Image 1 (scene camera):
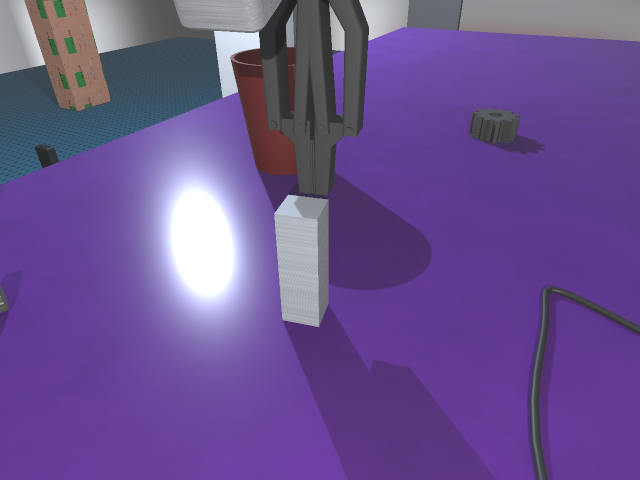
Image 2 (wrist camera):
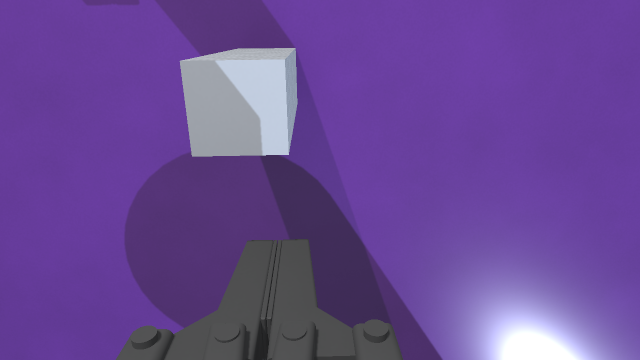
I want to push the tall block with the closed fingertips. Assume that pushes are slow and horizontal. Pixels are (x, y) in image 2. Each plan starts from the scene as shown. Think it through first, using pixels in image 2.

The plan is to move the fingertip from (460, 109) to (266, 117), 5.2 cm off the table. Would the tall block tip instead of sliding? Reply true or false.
Center of mass: (256, 88)
The push is 5.2 cm up, and the edge of the base is 1.1 cm past the center of mass.
Tipping takes table friction over about 0.2, and most tables have more.
Answer: true

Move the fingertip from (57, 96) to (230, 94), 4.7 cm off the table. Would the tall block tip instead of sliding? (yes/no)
Center of mass: (256, 88)
The push is 4.7 cm up, and the edge of the base is 1.1 cm past the center of mass.
Tipping takes table friction over about 0.2, and most tables have more.
Answer: yes
